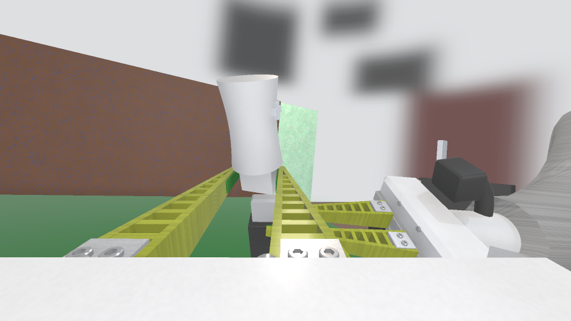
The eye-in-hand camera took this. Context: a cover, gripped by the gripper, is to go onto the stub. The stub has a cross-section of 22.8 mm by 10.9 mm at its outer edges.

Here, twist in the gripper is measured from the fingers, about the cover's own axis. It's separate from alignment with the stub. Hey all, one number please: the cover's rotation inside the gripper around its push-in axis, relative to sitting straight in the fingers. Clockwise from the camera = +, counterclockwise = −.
18°
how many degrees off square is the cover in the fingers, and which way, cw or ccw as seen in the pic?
18° cw
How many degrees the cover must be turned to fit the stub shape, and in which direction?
18° counterclockwise
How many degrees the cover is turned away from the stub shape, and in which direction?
18° clockwise
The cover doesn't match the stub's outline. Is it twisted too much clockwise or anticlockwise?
clockwise
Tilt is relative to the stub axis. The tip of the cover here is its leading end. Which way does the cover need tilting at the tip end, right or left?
Left
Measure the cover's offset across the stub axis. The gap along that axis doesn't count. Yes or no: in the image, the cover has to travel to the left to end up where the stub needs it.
No
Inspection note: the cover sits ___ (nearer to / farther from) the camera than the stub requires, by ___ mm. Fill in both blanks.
Nearer to, 5.1 mm
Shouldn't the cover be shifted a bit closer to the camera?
No
